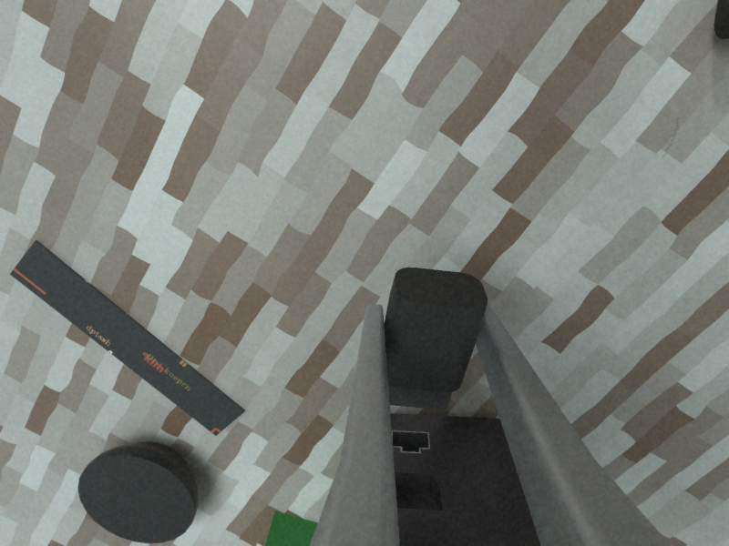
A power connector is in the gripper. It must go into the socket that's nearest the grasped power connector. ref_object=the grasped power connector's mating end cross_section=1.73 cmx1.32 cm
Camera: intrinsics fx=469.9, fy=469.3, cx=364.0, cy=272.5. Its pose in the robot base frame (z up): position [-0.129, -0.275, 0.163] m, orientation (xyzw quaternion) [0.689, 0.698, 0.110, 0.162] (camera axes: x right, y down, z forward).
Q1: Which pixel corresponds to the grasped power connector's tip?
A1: [413, 389]
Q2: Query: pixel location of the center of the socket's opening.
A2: [411, 490]
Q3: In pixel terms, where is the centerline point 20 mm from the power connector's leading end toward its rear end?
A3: [427, 338]
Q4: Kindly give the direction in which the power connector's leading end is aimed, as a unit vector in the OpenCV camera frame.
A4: [-0.12, 0.82, 0.56]
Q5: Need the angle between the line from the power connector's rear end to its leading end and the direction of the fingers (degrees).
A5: 83.5
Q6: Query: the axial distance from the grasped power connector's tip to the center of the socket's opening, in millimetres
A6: 32.2
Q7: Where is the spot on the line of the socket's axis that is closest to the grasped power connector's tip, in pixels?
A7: [415, 403]
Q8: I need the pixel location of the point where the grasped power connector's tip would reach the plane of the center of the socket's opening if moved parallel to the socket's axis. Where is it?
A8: [409, 474]
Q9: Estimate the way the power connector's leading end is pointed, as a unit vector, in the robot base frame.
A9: [0.97, -0.14, -0.20]
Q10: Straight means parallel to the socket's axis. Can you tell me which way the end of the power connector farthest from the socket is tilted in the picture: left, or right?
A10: Right
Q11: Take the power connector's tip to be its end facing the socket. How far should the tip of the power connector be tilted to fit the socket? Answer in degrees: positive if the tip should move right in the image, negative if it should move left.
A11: +8.5°
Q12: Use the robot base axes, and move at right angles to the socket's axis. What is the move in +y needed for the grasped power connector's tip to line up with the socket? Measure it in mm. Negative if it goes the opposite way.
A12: 0.4
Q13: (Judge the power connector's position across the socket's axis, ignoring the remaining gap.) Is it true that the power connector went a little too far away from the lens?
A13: Yes
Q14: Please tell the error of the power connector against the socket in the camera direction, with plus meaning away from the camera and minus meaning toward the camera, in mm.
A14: +6.0 mm
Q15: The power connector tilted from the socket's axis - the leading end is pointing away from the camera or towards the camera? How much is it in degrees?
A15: 11.1 degrees away
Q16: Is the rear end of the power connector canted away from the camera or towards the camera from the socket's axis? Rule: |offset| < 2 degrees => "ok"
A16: towards
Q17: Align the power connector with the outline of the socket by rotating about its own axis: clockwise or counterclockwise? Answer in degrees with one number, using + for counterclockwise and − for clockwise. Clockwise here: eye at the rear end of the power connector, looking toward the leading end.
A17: -4.2
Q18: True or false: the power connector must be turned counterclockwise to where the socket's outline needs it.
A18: False
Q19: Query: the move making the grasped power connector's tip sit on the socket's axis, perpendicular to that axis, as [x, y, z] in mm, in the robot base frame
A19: [0.0, 0.4, 6.1]
